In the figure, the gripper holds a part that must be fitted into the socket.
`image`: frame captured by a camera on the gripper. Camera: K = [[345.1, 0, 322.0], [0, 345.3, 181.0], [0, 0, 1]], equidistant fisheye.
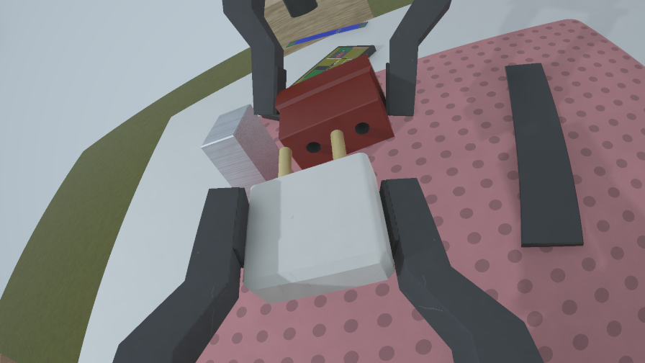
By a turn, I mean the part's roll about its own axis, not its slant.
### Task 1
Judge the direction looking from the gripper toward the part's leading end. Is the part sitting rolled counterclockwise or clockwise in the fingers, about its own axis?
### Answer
counterclockwise

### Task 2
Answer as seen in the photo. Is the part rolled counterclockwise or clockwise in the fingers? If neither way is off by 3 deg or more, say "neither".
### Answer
counterclockwise

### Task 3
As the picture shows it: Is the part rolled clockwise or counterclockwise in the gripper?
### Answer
counterclockwise

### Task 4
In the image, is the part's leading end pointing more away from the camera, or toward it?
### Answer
away

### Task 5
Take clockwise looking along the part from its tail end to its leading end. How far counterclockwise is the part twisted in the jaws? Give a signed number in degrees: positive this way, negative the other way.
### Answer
+20
